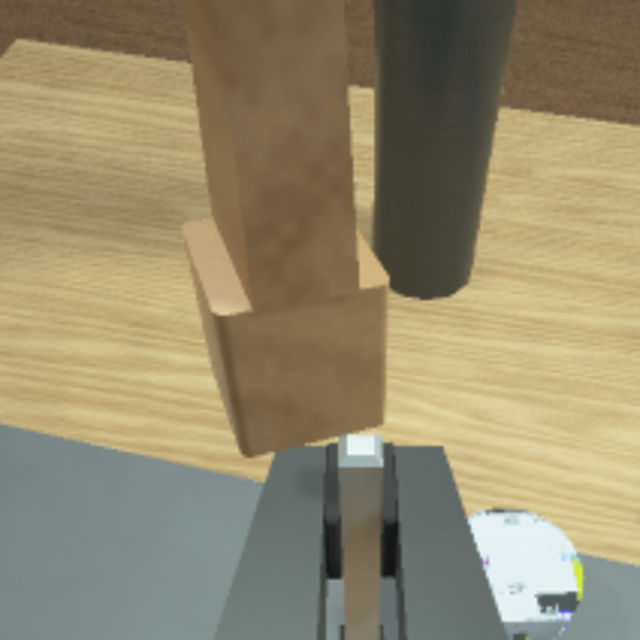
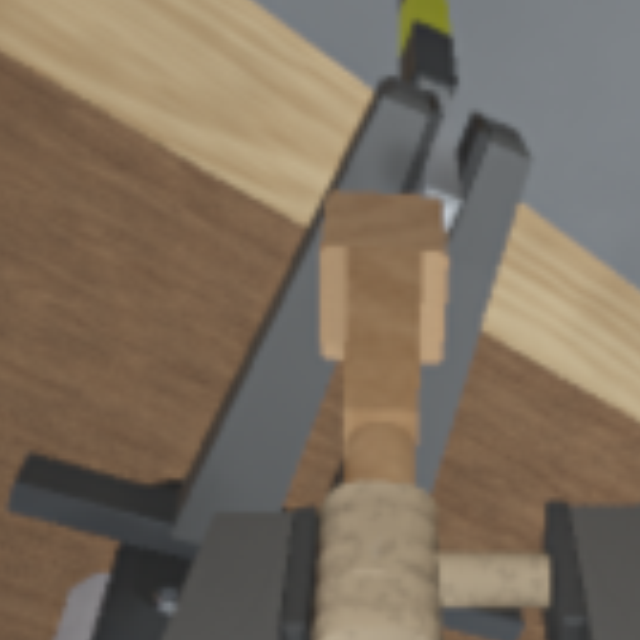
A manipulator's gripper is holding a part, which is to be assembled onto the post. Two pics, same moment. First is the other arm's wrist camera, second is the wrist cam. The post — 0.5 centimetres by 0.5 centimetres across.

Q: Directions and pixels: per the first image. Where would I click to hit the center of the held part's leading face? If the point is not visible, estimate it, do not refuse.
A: (296, 395)
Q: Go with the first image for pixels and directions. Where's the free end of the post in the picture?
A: (360, 444)
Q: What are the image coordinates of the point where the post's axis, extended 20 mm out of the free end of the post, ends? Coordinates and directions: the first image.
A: (359, 292)
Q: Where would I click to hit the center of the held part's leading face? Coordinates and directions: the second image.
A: (384, 247)
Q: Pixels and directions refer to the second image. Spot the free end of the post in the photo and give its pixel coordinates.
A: (437, 213)
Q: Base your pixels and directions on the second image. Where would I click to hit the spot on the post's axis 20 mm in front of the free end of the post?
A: (441, 283)
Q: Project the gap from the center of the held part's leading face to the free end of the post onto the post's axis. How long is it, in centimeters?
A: 0.99 cm
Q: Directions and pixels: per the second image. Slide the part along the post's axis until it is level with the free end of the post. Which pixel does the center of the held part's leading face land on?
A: (384, 214)
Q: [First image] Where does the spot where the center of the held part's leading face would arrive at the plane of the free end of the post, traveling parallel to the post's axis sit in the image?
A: (303, 463)
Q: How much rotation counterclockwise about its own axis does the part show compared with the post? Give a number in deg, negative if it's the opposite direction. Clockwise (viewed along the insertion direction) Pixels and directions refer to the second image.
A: +19.1
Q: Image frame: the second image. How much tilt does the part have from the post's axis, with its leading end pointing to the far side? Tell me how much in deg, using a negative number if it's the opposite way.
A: 0.0
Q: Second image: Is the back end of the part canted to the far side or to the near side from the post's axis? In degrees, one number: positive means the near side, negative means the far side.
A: 0.0
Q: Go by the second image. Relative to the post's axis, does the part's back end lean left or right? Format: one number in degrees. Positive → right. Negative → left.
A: 0.0
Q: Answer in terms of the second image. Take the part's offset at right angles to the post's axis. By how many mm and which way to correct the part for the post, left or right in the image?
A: 6.9 mm right
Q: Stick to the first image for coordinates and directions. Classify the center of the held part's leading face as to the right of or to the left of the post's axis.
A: left
